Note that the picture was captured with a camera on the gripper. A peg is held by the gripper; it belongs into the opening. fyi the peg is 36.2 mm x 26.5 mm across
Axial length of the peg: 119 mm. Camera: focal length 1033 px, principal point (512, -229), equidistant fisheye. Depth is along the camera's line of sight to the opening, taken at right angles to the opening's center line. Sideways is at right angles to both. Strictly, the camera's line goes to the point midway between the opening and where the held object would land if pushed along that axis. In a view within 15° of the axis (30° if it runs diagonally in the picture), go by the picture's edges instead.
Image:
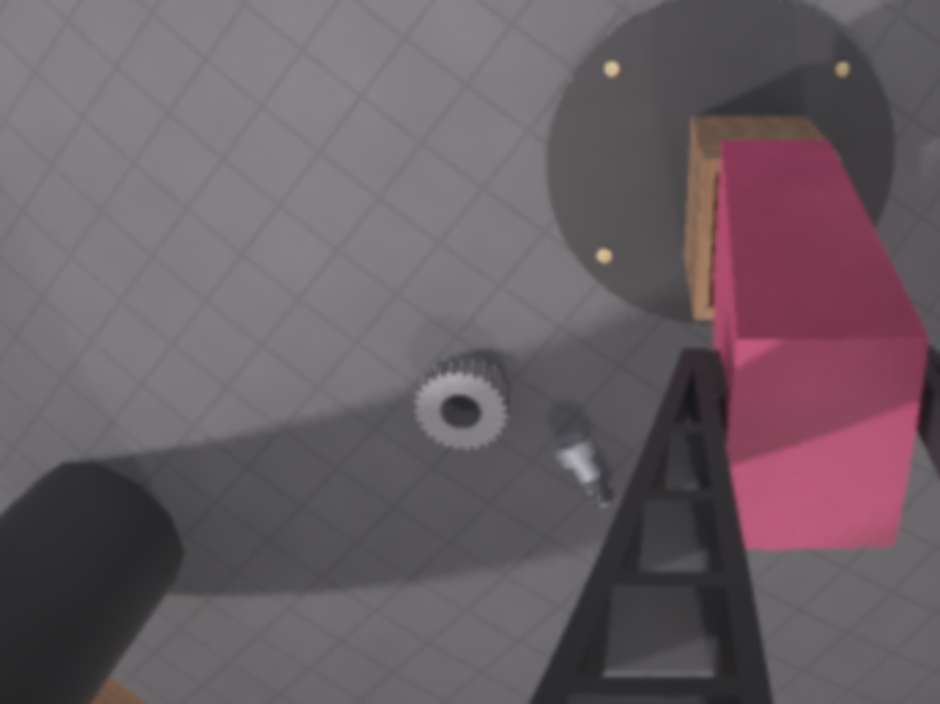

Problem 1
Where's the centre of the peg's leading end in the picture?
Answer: (770, 208)

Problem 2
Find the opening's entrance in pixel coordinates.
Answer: (767, 241)

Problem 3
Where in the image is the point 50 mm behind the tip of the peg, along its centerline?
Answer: (786, 280)

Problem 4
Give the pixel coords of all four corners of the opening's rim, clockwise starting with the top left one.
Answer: (717, 172), (825, 171), (814, 305), (709, 307)

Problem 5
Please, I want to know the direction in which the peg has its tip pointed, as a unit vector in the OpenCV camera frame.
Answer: [0.18, 0.12, 0.98]

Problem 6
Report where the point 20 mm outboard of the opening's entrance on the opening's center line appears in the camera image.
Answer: (778, 267)

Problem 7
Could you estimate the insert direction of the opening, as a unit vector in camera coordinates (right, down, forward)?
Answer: [0.10, 0.11, 0.99]

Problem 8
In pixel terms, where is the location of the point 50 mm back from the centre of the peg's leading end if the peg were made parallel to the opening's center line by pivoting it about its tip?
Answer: (803, 280)

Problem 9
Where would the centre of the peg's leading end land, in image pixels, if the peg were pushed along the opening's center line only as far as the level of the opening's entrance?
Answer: (766, 201)

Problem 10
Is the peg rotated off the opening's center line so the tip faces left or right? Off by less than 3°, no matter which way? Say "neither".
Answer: Right

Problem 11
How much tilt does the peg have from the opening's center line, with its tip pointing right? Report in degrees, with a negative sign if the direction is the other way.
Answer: 4

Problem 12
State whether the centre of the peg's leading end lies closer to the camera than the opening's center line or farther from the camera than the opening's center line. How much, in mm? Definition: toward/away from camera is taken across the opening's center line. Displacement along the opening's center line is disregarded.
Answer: Closer, 10.3 mm

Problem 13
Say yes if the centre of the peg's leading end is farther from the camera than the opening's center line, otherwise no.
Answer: No

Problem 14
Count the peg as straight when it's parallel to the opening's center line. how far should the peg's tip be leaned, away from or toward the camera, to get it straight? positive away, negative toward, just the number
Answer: -2°

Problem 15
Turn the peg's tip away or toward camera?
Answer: toward
